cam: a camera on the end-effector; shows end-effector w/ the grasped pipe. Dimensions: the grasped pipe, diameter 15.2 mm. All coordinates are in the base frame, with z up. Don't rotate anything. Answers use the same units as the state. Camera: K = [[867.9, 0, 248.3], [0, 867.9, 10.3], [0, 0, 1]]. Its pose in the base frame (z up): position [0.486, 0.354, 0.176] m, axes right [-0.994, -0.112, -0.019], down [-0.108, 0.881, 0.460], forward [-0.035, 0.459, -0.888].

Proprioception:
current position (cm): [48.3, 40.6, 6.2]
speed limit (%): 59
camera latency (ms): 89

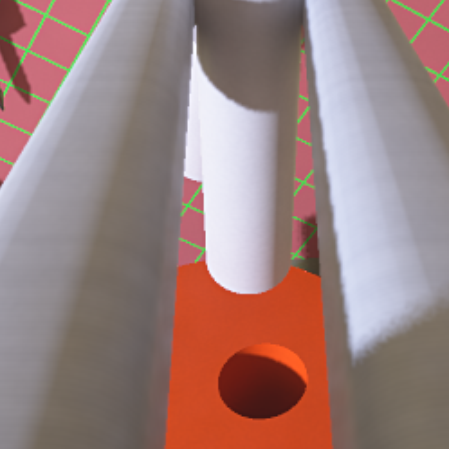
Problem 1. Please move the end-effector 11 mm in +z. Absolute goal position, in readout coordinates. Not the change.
[48.3, 40.6, 7.3]
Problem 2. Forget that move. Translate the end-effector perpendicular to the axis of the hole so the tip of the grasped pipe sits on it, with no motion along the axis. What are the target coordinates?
[48.3, 40.6, 6.6]
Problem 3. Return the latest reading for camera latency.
89 ms
